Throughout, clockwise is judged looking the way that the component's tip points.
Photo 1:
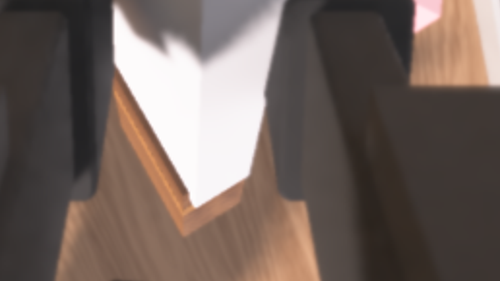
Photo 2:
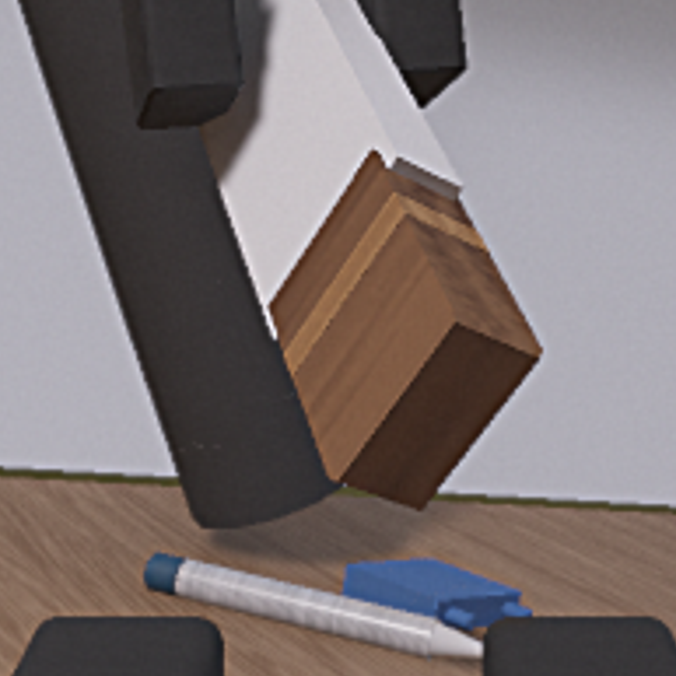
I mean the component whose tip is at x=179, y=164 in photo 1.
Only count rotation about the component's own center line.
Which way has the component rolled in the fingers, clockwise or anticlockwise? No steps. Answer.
anticlockwise

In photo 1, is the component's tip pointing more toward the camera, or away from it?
away
